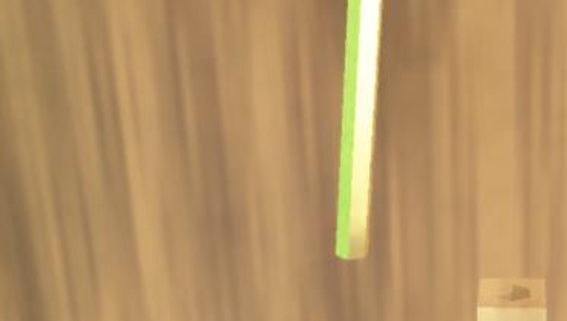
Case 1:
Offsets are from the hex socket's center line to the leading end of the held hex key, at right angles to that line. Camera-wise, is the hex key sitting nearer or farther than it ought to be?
farther
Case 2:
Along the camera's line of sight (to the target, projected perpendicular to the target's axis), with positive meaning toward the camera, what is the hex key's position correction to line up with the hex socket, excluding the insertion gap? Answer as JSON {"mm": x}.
{"mm": 6}
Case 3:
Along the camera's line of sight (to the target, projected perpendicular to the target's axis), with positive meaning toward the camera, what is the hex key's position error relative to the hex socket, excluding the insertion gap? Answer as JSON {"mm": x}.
{"mm": -6}
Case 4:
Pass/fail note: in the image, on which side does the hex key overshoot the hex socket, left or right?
Left
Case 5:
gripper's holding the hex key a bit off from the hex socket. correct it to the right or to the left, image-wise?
to the right
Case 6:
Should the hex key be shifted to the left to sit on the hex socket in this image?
No
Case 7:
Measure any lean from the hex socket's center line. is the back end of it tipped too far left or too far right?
right
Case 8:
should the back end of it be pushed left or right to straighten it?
left
